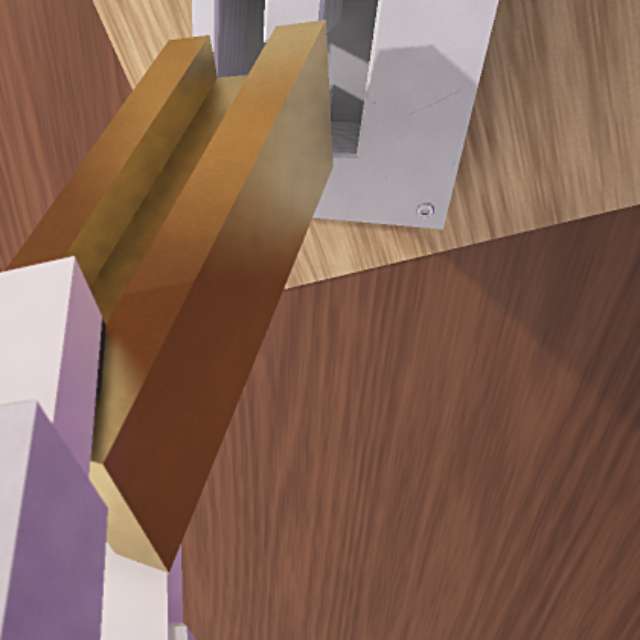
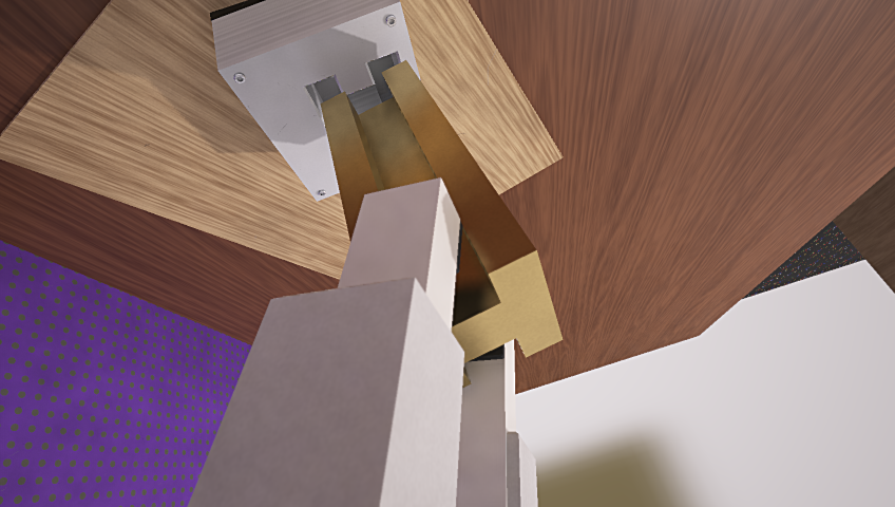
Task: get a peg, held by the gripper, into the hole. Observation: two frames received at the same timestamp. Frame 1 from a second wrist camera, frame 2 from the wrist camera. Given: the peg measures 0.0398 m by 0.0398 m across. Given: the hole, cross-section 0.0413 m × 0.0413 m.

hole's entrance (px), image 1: [288, 78]
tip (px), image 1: [252, 104]
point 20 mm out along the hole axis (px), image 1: [268, 99]
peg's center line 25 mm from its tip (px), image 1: [222, 161]
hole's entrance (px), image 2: [366, 107]
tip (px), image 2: [384, 122]
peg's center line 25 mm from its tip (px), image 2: [396, 149]
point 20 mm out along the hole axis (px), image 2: [377, 136]
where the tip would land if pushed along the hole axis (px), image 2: [375, 99]
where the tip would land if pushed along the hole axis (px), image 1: [269, 87]
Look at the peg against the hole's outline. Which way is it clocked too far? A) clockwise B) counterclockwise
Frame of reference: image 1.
B
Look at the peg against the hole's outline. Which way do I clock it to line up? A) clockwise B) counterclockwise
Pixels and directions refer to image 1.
A
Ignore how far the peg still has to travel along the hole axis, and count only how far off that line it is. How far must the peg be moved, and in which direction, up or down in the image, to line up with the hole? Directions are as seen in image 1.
3.2 mm up
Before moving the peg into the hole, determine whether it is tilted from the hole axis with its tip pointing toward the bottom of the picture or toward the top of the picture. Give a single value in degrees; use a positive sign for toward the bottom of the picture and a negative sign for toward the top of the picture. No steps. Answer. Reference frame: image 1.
-16
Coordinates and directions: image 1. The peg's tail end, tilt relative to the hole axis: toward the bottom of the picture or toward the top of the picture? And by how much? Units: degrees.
16° down
